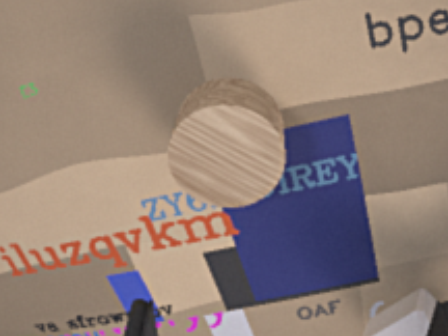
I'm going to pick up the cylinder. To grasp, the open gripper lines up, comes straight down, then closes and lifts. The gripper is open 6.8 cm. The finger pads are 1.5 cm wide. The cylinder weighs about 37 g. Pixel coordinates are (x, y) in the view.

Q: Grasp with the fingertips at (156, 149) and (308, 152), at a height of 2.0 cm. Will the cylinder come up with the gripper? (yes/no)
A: yes
